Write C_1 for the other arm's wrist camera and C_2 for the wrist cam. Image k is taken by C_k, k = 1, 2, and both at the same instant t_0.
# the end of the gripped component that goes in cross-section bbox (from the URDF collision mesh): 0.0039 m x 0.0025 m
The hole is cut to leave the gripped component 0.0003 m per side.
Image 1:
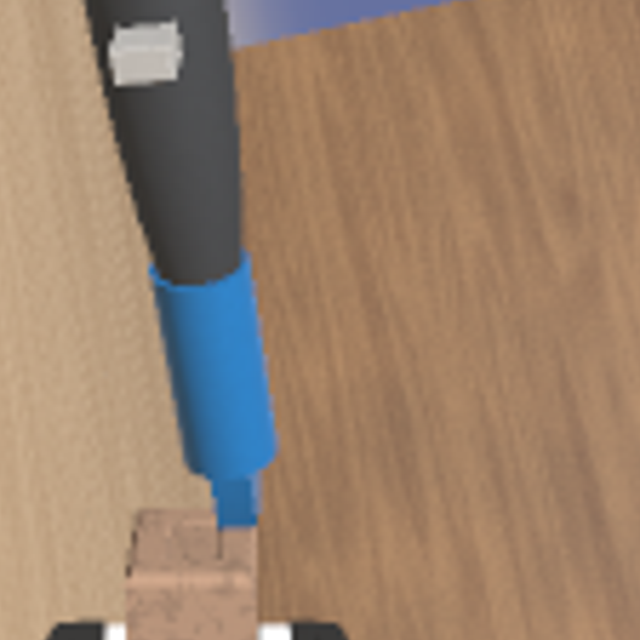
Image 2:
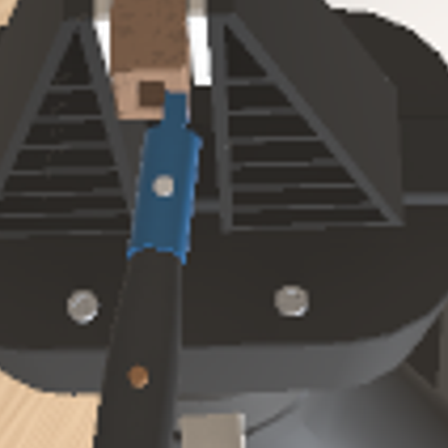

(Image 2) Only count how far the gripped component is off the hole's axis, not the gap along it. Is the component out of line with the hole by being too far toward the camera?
Yes

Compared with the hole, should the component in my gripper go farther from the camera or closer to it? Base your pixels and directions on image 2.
It should go farther from the camera.

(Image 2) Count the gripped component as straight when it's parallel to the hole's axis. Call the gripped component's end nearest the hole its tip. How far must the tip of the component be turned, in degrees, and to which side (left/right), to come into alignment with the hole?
7 degrees, left

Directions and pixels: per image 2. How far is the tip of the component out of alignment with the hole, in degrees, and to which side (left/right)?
7 degrees, right

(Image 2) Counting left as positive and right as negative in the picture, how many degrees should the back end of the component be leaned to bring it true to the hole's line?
-7°

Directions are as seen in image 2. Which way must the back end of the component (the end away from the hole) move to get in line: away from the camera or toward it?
Toward it

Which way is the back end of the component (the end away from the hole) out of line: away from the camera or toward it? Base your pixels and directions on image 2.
Away from the camera

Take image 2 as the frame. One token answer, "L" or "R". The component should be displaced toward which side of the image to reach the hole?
L
